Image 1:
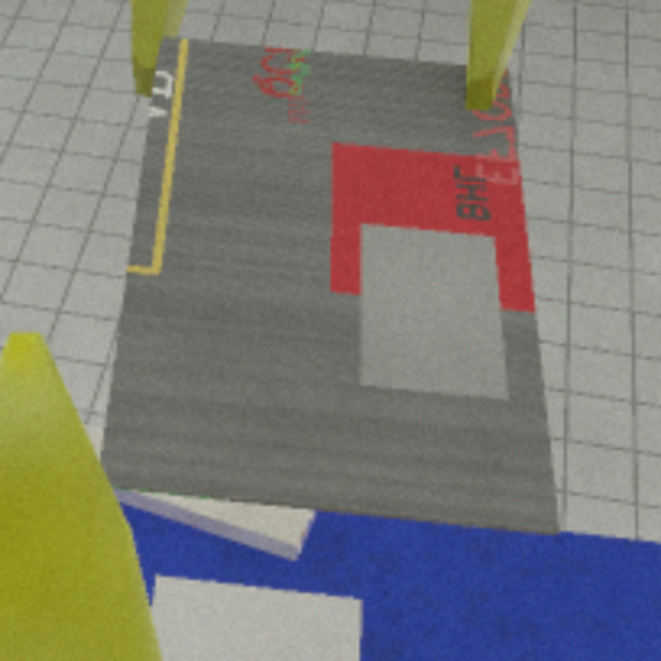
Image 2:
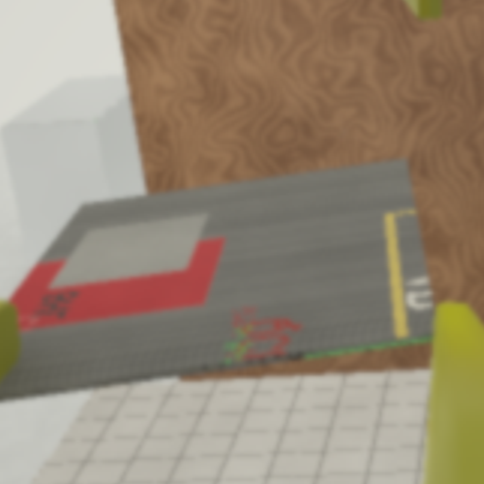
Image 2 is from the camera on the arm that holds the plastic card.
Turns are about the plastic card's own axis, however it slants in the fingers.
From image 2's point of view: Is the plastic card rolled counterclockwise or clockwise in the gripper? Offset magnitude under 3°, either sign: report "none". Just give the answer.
counterclockwise
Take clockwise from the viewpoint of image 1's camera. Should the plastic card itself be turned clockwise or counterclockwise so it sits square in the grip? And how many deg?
counterclockwise, 8°
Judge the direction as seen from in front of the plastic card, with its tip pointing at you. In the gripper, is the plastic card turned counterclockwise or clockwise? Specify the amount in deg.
clockwise, 8°
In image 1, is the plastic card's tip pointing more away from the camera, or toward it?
toward
